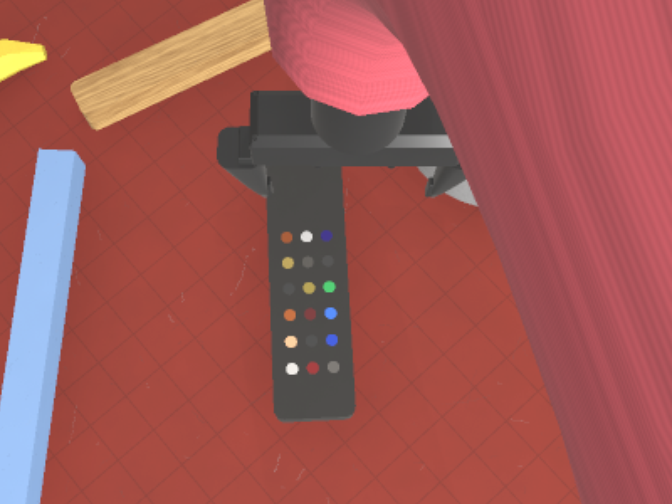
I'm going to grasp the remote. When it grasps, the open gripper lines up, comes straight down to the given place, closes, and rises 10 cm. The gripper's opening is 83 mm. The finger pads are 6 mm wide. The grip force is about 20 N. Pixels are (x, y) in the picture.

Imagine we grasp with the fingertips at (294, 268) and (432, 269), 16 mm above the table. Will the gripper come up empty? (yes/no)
yes
